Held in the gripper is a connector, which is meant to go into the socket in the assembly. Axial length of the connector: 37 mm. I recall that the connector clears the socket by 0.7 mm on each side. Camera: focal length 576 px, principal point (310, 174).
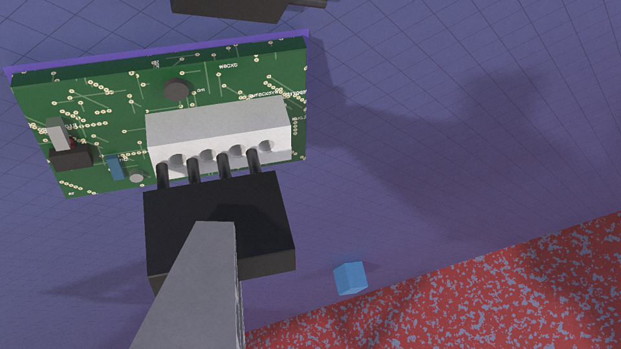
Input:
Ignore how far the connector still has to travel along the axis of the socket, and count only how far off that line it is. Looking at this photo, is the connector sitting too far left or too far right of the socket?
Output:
It's sitting too far left.
